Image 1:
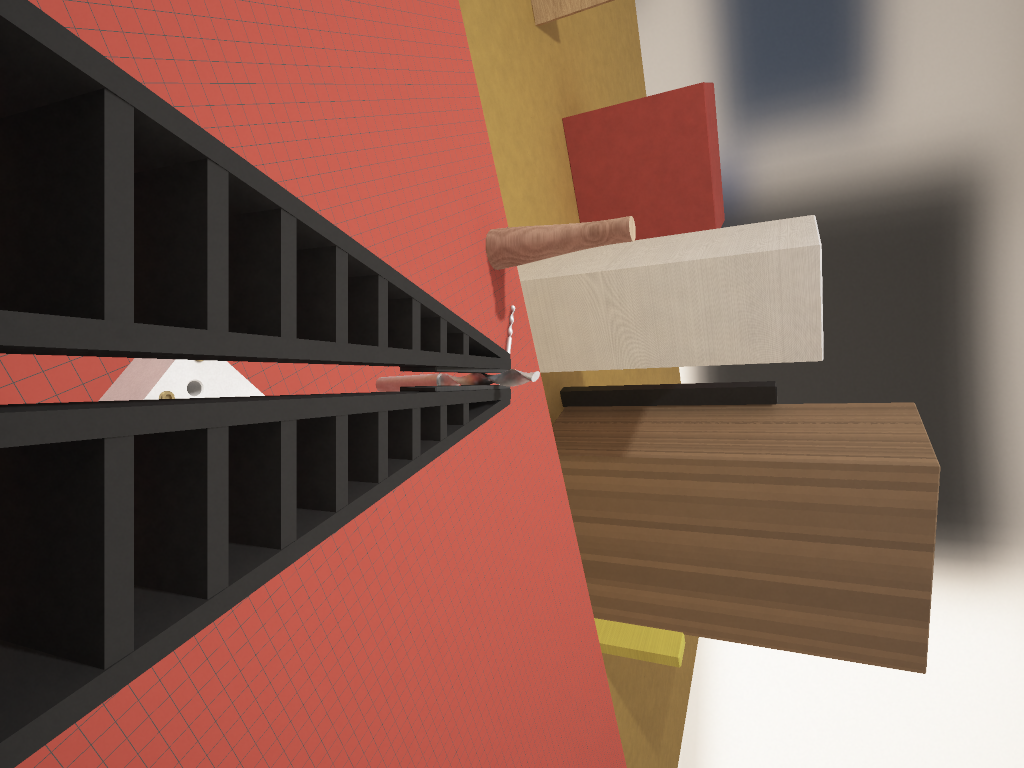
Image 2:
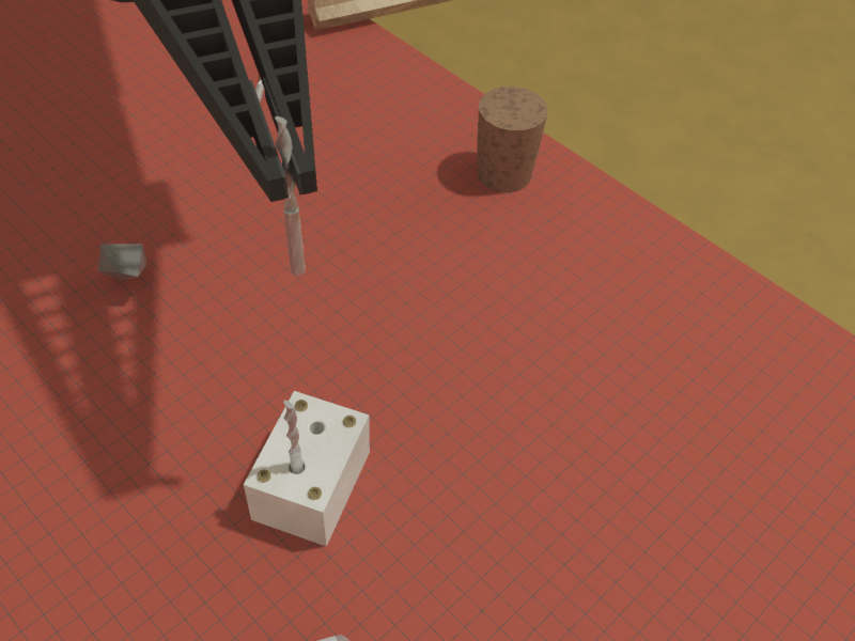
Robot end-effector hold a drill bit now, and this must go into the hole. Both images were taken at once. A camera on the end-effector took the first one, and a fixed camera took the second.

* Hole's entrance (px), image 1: (195, 388)
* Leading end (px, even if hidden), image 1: (380, 384)
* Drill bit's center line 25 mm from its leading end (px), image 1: (446, 381)
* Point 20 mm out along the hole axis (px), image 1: (232, 387)
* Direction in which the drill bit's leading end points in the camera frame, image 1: [-0.84, 0.04, 0.55]
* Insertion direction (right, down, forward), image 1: [-0.89, 0.03, 0.45]
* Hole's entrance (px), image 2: (316, 427)
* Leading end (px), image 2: (298, 271)
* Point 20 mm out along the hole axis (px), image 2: (313, 396)
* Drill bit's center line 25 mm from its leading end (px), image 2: (290, 205)
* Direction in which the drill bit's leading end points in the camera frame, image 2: [0.00, 0.71, 0.70]
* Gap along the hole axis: 85.7 mm
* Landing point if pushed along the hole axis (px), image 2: (313, 425)
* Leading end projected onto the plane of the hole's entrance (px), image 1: (192, 391)

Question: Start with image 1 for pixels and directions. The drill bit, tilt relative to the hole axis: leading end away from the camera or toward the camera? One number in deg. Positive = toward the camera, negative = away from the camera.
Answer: -7

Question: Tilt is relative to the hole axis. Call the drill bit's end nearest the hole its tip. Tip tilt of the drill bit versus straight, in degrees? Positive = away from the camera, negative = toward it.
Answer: +7°

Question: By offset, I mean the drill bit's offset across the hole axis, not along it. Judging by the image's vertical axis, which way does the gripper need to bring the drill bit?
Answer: Up

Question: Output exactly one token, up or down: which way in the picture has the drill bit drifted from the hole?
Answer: down
